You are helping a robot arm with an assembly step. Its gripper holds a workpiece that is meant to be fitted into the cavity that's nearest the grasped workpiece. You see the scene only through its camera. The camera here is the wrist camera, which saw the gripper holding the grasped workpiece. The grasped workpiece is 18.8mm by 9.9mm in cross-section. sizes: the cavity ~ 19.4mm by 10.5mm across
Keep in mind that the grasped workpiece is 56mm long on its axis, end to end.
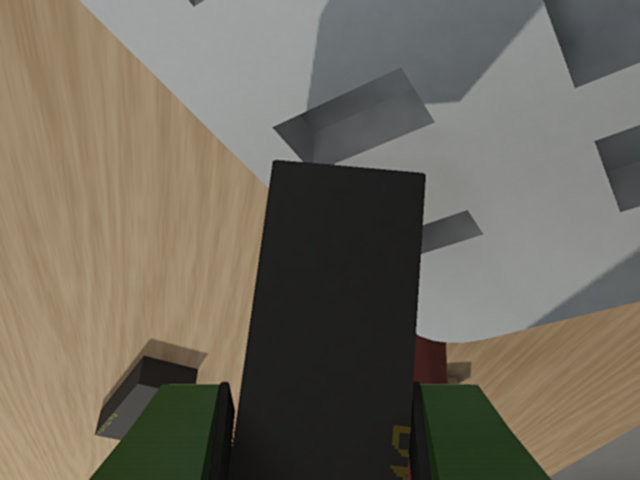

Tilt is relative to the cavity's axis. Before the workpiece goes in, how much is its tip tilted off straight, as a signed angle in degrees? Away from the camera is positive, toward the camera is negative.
-19.8°

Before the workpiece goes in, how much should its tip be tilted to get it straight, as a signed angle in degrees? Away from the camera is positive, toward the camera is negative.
+19.8°

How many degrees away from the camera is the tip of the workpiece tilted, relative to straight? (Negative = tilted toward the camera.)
-19.8°

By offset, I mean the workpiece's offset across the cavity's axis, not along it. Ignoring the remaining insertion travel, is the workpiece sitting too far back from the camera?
Yes.

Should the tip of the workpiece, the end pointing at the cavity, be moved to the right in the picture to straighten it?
No

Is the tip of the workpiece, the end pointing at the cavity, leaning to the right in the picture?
Yes

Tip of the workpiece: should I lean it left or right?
Left.

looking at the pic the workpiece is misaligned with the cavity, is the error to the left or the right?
to the left

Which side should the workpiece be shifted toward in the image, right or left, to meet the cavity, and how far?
Right, 0.7 mm

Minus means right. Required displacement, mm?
-0.7 mm

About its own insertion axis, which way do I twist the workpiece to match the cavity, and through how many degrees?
Counterclockwise, through 31.6 degrees.

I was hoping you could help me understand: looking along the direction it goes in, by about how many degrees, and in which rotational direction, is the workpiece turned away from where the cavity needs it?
31.6° clockwise

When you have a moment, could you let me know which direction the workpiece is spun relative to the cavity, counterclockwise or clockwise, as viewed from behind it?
Clockwise
